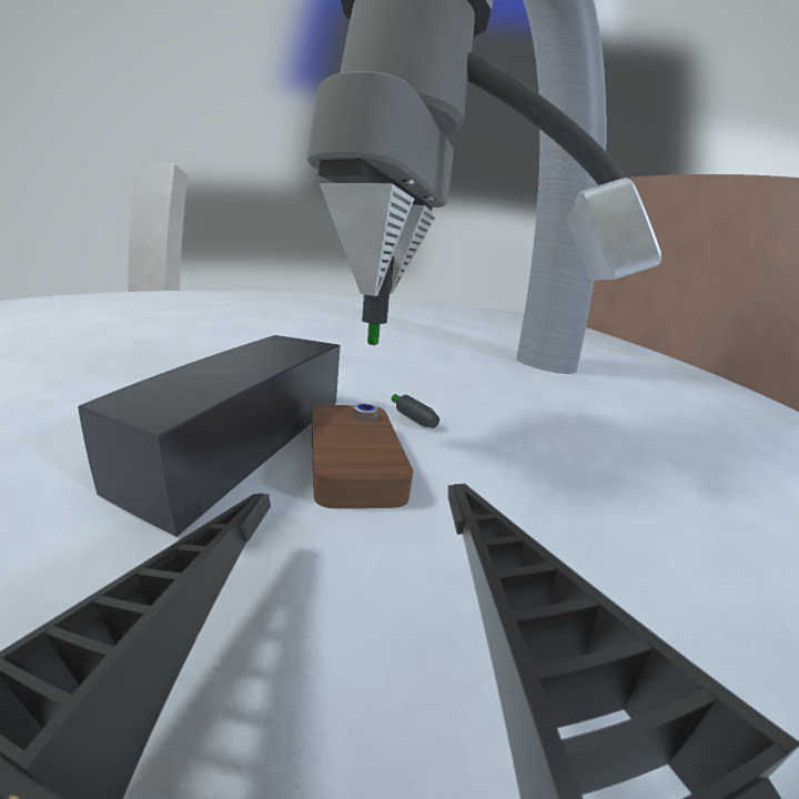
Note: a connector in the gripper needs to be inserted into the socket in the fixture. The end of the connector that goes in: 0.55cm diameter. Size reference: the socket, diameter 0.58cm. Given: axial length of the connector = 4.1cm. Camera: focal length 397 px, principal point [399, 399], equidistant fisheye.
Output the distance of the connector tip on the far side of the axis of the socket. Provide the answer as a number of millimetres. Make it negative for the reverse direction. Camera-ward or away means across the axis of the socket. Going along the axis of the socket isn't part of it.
-1.4

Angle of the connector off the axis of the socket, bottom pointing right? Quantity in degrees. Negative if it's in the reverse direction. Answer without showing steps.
2

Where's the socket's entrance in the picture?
[366, 407]

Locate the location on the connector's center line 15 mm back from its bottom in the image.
[375, 313]

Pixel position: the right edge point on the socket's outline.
[371, 407]

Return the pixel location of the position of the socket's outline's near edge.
[366, 409]

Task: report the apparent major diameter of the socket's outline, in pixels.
12

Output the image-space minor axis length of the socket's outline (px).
4

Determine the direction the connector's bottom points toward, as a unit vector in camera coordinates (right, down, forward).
[-0.09, 0.93, 0.36]

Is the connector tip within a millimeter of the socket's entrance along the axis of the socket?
no

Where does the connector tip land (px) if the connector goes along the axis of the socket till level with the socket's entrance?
[366, 408]
